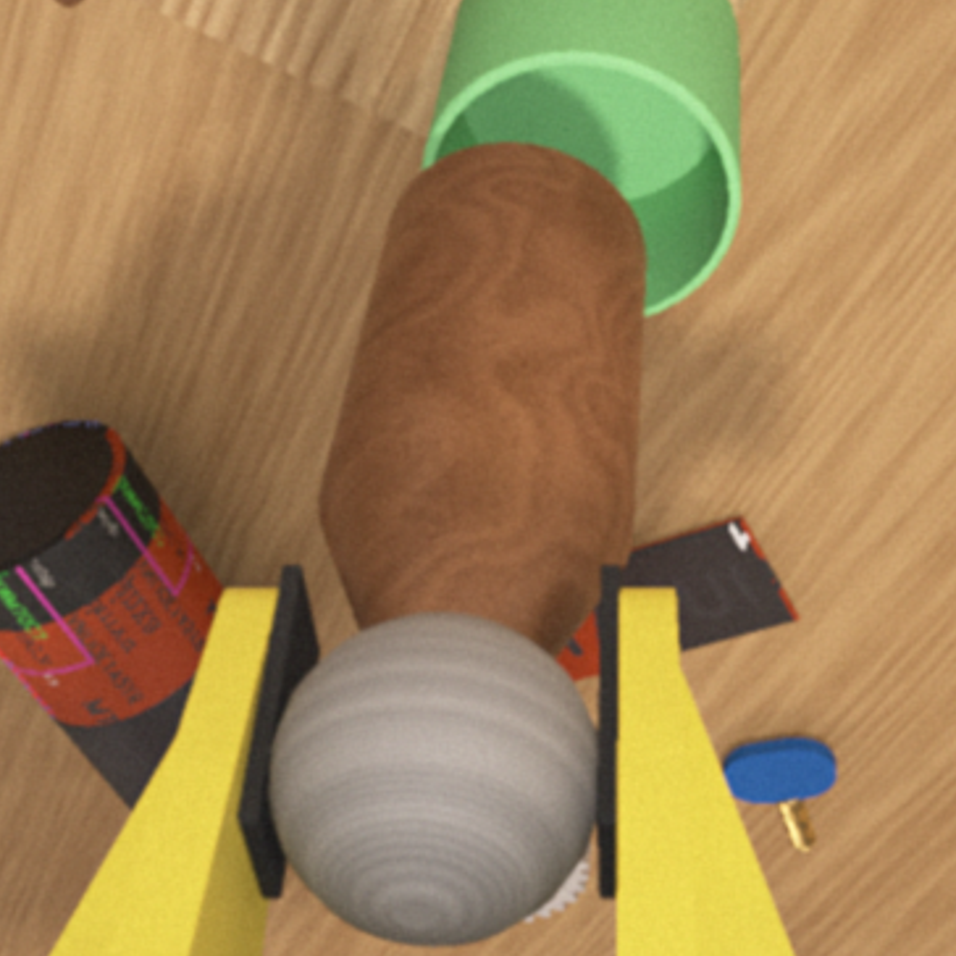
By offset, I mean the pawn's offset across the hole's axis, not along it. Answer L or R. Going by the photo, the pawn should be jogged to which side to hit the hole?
R
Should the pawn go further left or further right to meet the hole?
right
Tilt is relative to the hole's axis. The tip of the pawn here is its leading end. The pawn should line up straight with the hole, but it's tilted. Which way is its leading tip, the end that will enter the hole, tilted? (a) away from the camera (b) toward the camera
a
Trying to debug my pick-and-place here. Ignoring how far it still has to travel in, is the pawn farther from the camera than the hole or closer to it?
Farther
